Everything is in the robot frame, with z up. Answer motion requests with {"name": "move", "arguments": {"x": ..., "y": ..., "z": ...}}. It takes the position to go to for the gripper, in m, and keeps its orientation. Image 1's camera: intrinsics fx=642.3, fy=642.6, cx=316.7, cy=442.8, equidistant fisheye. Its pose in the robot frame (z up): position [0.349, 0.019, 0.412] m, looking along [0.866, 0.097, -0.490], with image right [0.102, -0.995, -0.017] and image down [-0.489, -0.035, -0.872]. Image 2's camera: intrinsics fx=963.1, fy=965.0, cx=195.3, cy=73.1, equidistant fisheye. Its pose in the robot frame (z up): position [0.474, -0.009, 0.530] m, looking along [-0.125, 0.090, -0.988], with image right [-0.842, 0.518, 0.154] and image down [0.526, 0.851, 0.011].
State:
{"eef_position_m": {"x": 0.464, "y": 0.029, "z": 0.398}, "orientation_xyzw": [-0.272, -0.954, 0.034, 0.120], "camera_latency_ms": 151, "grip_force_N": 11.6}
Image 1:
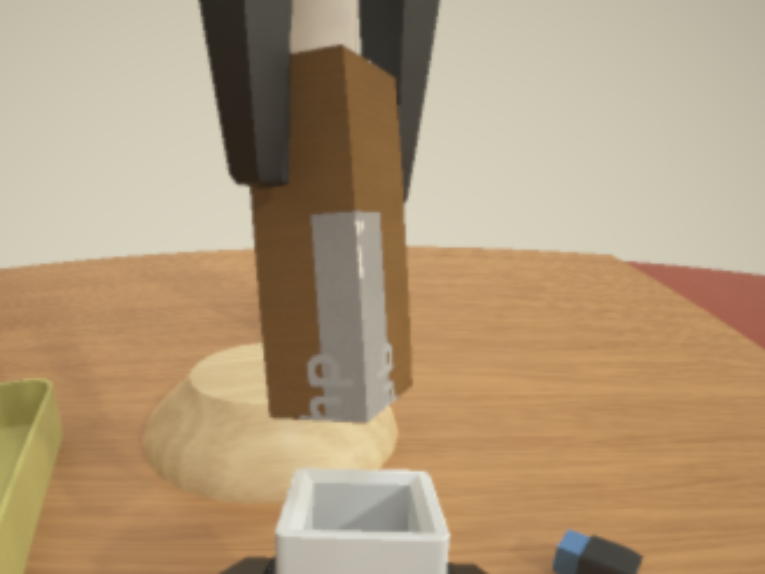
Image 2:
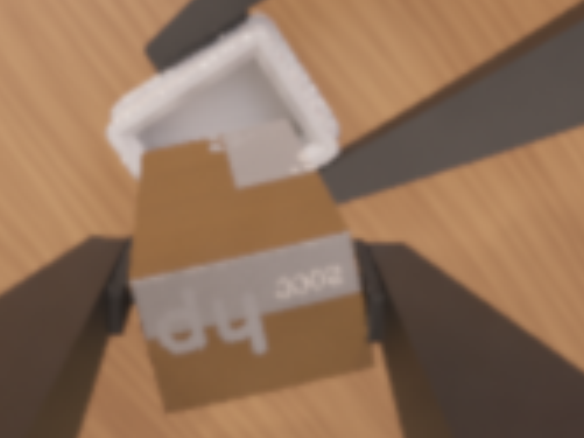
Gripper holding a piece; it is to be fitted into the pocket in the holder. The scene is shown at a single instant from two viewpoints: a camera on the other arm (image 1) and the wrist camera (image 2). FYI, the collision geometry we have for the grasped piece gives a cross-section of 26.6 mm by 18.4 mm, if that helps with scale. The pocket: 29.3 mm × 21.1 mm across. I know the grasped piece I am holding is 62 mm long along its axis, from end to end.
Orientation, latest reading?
[-0.272, -0.954, 0.034, 0.120]

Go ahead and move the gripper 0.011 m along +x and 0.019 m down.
{"name": "move", "arguments": {"x": 0.475, "y": 0.029, "z": 0.379}}
